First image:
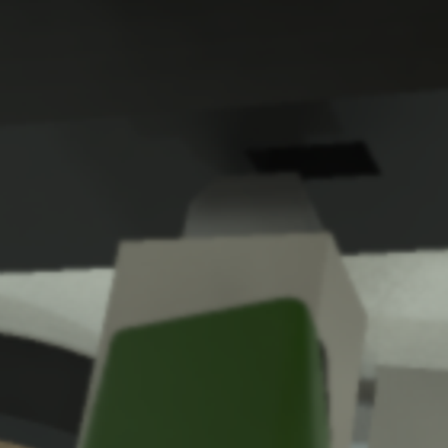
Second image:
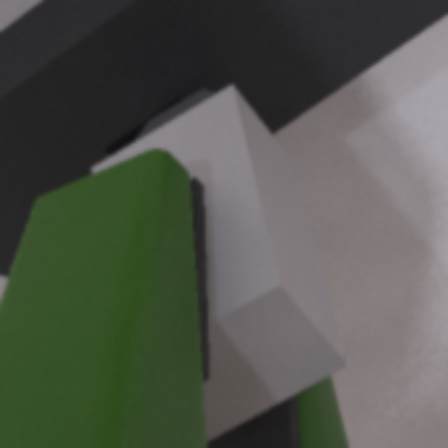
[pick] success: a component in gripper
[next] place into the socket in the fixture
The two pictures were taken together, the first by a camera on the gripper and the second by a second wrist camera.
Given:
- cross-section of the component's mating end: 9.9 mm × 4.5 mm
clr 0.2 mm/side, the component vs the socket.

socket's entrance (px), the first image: (313, 162)
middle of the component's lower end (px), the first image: (261, 186)
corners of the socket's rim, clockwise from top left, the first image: (242, 149), (364, 140), (383, 174), (264, 183)
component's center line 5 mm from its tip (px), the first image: (253, 237)
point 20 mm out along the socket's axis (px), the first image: (276, 384)
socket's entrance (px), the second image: (154, 138)
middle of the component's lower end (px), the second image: (184, 114)
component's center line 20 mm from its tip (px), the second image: (206, 232)
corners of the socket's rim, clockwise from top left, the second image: (103, 150), (178, 96), (206, 126), (131, 178)
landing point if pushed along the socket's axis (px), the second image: (182, 108)
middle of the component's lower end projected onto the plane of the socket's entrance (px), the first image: (264, 172)
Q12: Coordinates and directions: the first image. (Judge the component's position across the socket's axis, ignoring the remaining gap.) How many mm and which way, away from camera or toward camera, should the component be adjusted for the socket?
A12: 2.9 mm toward the camera.
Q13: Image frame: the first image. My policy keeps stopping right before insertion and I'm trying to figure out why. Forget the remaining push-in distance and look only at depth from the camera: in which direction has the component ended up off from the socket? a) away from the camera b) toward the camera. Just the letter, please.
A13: a
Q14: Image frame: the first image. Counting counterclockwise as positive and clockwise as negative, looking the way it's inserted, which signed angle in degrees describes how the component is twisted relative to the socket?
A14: -4°
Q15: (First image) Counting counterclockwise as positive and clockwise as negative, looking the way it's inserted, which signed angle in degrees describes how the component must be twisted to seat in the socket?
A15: 4°
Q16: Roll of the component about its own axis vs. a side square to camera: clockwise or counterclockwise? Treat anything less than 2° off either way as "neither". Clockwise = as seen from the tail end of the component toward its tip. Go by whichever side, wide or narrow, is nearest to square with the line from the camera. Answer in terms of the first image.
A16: counterclockwise
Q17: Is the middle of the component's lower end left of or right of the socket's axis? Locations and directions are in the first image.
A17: left
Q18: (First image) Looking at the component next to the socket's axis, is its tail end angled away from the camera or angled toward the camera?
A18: toward
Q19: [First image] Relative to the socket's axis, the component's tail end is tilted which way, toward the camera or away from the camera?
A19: toward
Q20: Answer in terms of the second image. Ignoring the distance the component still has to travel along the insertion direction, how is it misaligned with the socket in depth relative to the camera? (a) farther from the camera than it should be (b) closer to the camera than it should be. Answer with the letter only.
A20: b
